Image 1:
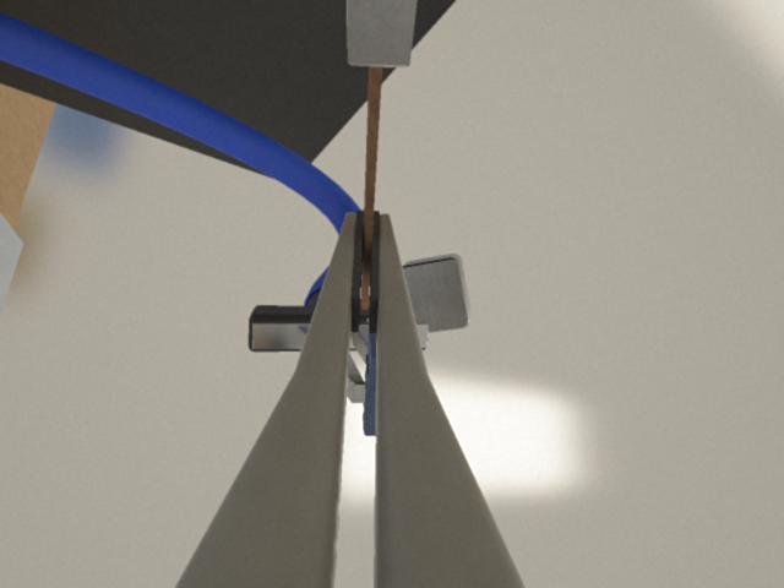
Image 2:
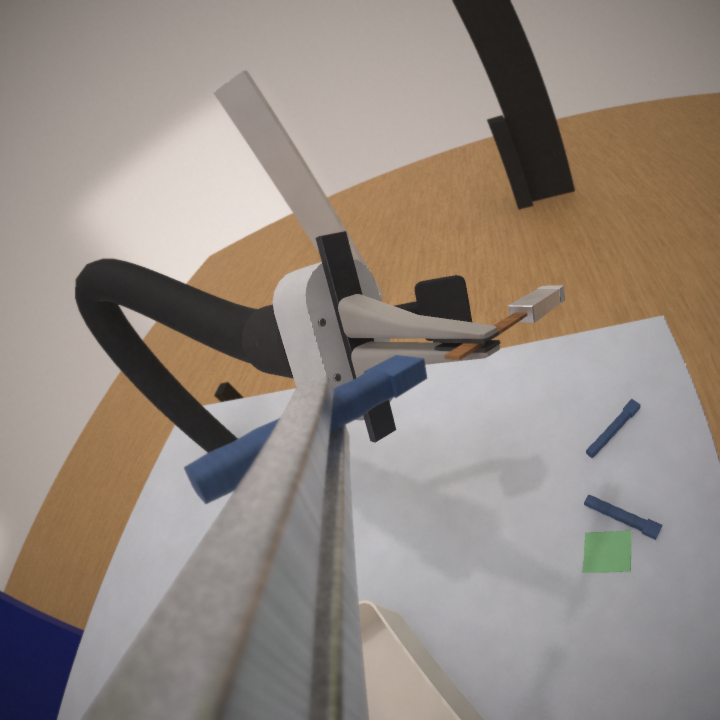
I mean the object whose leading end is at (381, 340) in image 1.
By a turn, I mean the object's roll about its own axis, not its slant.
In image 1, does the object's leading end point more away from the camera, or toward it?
Toward
